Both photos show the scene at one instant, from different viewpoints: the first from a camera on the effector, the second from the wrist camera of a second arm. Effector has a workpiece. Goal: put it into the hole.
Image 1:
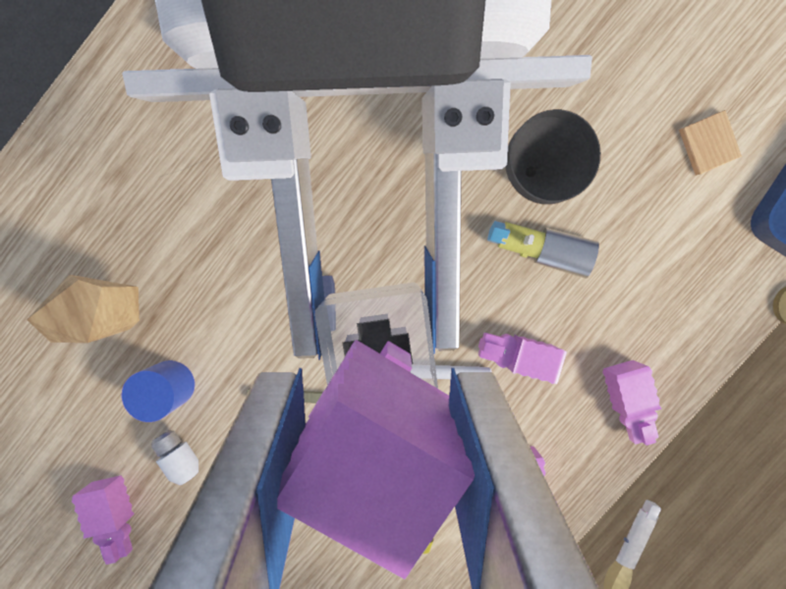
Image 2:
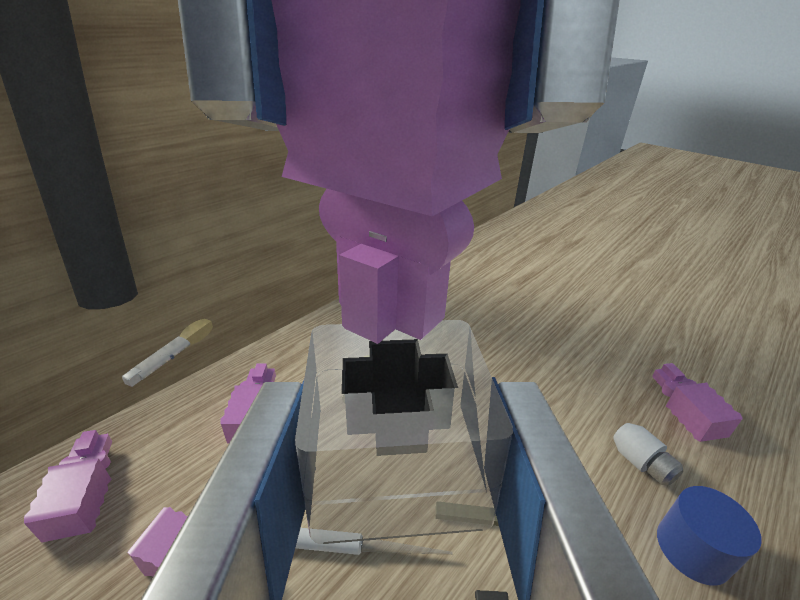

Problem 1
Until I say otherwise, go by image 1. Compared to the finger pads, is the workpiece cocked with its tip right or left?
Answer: Right
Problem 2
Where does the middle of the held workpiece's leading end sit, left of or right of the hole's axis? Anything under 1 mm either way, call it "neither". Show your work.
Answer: Tip at (382, 372), hole at (377, 353)
Gap along the axis ≈ 11.0 mm
Pushed straight in, it lands at (382, 360)
Its miss has a component of 5.4 px right
Scale that way ≈ 3.33 px/mm
Offset = 5.4 / 3.33 = 1.6 mm
Answer: Right
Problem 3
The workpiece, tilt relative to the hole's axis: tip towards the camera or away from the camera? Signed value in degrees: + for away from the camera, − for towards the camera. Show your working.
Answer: Tip at (382, 372)
50 mm back along its center line: (374, 474)
If it were straight, that would be at (380, 482)
The difference has a component of 7.4 px towards the camera
At about 5.9 px/mm, that's 7.4 / 5.9 = 1.3 mm
Its tail end leans asin(1.3 / 50) = 1° that way, so its tip points away from the camera
Answer: +1
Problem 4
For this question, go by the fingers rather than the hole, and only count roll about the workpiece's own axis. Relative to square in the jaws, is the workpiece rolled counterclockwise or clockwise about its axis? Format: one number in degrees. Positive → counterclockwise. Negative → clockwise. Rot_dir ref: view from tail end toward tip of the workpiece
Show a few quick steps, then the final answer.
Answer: Across its tip, its midline runs from (357, 357) to (408, 387)
Square in the fingers, that would run from (352, 372) to (412, 373)
So it's rolled about 31° clockwise
Answer: -31
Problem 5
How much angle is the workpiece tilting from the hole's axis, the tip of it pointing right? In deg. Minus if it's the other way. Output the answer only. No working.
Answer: +1
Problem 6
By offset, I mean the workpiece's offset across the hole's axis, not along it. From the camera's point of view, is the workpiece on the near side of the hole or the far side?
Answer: The far side.
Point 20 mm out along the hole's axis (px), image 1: (376, 376)
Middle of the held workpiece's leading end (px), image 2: (390, 313)
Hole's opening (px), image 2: (397, 372)
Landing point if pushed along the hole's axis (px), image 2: (390, 364)
